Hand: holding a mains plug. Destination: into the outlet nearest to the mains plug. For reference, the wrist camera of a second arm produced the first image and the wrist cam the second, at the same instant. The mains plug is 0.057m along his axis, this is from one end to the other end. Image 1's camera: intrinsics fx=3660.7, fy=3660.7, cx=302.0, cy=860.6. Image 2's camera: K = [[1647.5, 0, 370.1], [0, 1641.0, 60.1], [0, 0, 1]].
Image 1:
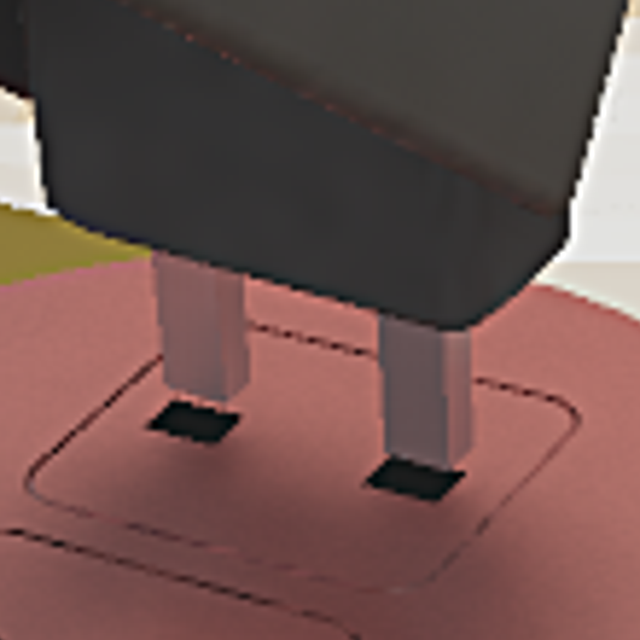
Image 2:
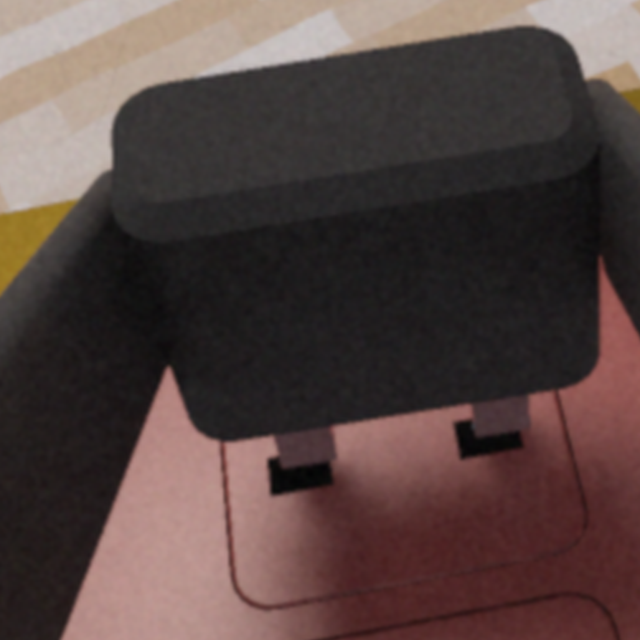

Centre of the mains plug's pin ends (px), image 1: [317, 421]
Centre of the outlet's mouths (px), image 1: [302, 450]
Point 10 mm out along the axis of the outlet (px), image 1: [291, 348]
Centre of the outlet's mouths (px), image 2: [393, 453]
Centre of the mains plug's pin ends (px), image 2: [404, 434]
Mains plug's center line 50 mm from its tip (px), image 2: [355, 159]
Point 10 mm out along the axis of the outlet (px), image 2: [382, 407]
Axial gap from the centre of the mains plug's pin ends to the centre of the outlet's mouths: 3 mm
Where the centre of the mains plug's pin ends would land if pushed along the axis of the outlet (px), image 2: [408, 448]
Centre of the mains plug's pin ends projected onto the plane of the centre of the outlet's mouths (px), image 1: [320, 453]
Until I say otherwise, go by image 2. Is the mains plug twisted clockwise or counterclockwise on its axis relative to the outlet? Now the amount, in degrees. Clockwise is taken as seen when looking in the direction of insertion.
Clockwise, 1 degree
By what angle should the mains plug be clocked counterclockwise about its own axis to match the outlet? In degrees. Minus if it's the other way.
1
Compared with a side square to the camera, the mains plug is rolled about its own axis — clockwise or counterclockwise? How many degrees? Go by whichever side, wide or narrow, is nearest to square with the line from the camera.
Clockwise, 1 degree
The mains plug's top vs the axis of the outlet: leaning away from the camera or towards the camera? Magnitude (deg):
Towards, 1 degree
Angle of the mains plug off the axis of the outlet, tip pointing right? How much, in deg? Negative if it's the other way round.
-2
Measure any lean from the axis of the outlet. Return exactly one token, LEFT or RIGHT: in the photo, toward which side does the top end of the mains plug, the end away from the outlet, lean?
RIGHT
